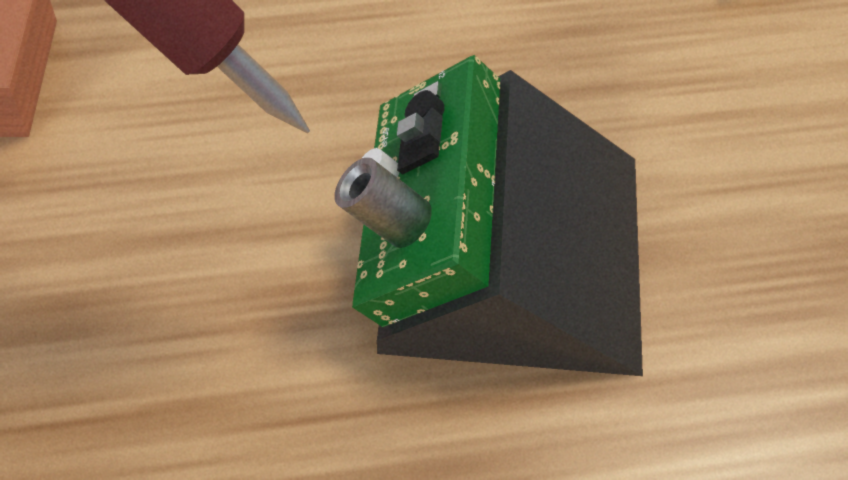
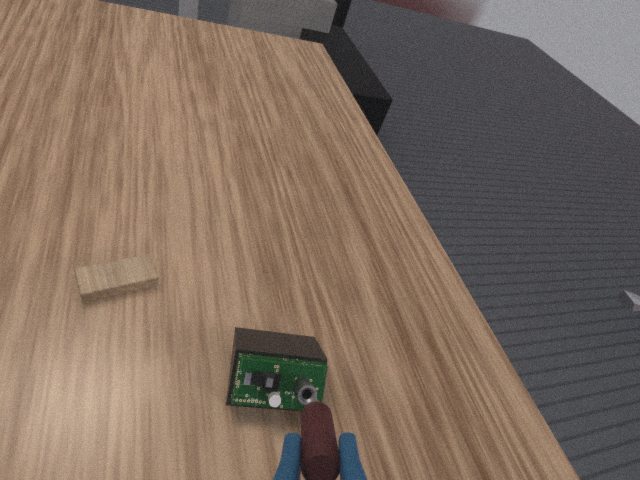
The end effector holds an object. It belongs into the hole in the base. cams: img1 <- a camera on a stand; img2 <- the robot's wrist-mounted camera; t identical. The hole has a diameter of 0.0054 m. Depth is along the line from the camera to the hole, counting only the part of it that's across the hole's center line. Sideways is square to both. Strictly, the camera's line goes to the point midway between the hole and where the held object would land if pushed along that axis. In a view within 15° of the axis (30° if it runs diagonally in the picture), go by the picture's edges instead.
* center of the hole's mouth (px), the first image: (355, 182)
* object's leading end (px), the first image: (308, 131)
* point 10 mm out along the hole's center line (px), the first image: (315, 152)
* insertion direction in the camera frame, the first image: [0.66, 0.48, 0.58]
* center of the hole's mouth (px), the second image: (307, 395)
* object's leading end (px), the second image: (314, 399)
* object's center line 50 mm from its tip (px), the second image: (319, 448)
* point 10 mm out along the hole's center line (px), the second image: (311, 401)
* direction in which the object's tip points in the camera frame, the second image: [-0.04, 0.01, 1.00]
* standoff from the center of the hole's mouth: 15 mm
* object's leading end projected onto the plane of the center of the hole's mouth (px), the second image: (308, 389)
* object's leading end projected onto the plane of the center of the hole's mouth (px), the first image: (368, 176)
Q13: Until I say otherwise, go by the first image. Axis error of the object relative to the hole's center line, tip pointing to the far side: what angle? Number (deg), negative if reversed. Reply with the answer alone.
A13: -9
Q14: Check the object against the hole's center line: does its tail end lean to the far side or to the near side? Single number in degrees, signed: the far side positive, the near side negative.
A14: 9
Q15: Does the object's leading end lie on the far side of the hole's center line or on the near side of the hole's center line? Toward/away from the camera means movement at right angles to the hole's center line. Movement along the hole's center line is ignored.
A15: near side
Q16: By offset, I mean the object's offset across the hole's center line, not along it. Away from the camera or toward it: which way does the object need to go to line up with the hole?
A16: away
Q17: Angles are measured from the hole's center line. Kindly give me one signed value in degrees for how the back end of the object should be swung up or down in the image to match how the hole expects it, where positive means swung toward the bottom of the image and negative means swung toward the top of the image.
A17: +6°
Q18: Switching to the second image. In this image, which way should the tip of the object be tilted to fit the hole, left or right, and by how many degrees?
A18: Left, 10 degrees
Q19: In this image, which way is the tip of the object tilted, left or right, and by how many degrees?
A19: Right, 10 degrees
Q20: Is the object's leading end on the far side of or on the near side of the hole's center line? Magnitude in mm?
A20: near side, 2 mm
